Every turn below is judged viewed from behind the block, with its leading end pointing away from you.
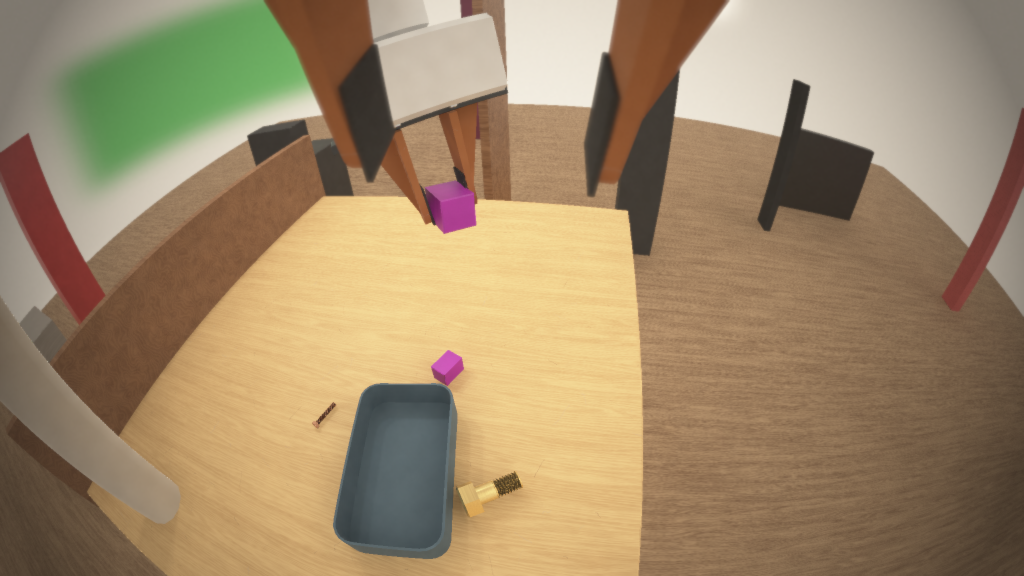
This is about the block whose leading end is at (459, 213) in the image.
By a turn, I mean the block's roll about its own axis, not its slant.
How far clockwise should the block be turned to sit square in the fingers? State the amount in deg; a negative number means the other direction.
11

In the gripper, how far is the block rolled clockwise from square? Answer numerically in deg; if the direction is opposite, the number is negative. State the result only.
-11
